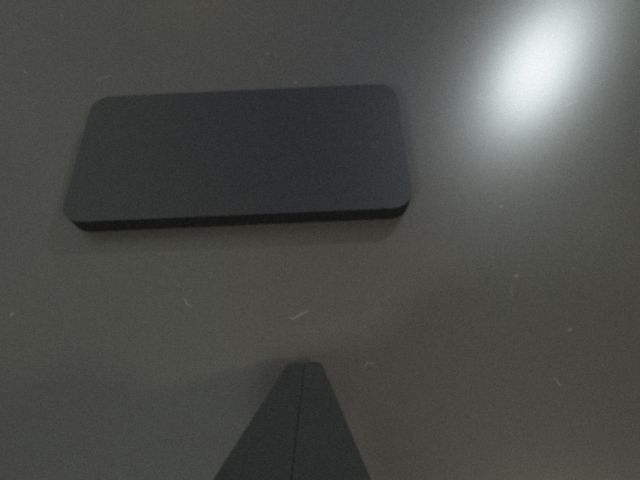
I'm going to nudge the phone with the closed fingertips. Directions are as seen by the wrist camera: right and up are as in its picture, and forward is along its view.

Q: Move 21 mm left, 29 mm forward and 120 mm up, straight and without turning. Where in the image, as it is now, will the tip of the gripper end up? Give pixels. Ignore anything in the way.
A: (259, 77)

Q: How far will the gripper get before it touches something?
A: All the way
